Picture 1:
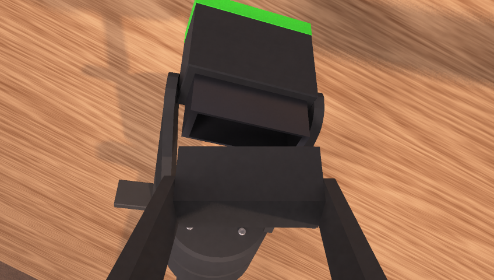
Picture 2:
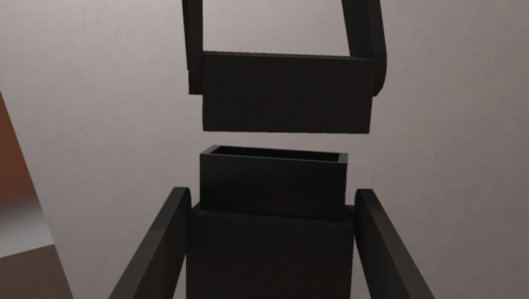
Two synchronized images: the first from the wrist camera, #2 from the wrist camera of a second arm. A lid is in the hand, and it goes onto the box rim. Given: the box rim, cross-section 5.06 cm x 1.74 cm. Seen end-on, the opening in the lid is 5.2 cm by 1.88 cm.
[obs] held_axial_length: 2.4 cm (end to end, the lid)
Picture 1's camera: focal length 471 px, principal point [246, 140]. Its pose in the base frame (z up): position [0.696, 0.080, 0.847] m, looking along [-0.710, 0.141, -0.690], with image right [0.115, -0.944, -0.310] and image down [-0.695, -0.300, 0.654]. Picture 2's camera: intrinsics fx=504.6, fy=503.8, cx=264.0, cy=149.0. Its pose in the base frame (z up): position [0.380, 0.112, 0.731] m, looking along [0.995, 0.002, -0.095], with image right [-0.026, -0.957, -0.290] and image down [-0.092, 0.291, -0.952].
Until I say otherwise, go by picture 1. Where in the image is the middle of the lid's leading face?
[249, 161]
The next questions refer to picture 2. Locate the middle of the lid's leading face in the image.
[282, 126]
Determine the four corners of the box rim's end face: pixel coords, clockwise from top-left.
[199, 153], [213, 144], [348, 153], [347, 163]
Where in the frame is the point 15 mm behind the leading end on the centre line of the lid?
[284, 83]
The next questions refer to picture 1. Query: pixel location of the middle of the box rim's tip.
[245, 136]
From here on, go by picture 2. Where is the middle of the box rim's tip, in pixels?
[275, 153]
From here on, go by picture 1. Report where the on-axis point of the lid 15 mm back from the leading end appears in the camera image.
[249, 193]
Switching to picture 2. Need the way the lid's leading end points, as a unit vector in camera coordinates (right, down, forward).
[-0.04, 0.97, 0.23]
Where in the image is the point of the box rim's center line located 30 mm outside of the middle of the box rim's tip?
[278, 67]
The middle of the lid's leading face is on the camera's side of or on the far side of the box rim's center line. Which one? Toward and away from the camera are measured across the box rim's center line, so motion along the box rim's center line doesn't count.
camera's side
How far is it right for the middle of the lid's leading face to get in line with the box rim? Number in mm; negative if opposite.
-2.1
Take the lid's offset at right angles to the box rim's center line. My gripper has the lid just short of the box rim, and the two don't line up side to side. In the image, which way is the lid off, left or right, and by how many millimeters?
Right, 2.1 mm
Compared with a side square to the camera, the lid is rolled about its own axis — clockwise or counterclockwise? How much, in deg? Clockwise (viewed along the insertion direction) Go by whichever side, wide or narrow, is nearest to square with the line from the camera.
10° counterclockwise
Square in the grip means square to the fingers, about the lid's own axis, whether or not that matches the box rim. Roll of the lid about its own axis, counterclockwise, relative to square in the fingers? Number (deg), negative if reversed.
0
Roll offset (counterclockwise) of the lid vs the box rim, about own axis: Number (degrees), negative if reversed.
+18
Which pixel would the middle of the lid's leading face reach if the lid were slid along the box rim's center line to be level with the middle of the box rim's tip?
[281, 155]
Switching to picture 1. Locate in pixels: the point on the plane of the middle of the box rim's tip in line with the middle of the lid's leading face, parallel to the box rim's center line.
[249, 141]
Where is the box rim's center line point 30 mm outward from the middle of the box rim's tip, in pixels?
[244, 199]
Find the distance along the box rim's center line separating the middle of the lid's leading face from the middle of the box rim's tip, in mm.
10.1
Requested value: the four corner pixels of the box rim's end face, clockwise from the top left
[190, 109], [310, 137], [293, 160], [181, 136]
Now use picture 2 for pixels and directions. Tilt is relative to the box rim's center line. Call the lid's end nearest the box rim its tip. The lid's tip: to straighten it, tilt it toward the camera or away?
Toward, by 2°.
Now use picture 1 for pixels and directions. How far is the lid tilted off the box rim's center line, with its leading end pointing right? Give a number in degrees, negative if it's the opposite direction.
-1
